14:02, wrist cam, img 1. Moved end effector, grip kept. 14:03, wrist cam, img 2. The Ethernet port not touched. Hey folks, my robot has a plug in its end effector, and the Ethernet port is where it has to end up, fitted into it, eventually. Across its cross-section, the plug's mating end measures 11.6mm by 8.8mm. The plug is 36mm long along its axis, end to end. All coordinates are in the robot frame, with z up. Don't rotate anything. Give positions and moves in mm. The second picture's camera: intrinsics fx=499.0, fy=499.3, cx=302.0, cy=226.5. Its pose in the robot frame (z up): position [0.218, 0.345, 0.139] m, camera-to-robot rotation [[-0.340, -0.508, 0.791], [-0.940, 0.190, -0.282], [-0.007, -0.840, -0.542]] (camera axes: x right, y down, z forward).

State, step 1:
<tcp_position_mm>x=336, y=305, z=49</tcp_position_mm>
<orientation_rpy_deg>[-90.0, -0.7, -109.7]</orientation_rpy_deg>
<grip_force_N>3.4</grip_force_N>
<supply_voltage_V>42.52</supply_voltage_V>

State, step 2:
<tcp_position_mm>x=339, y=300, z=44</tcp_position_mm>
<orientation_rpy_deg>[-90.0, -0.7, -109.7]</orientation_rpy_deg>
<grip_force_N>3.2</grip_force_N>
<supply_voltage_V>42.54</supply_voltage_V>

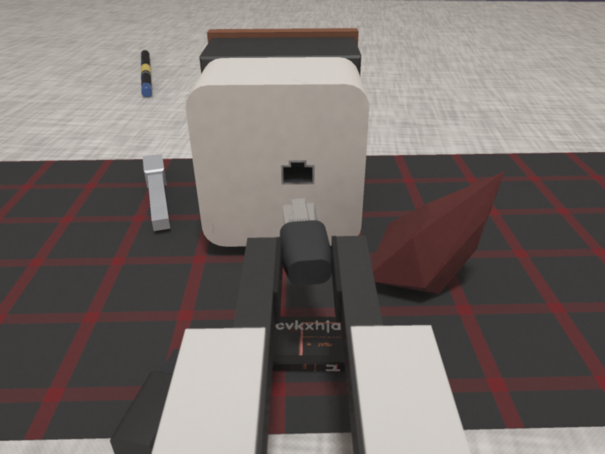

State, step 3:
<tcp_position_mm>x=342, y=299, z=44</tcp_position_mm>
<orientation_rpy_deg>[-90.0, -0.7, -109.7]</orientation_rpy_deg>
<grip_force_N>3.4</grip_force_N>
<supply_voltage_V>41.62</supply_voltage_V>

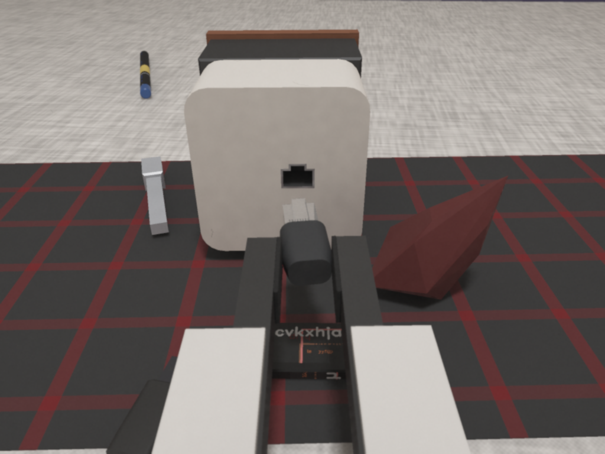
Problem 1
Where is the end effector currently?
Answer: x=342, y=299, z=44
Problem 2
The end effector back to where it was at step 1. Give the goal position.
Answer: x=336, y=305, z=49
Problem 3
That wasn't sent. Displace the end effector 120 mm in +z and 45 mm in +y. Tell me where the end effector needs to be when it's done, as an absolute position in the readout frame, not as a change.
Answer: x=342, y=344, z=164
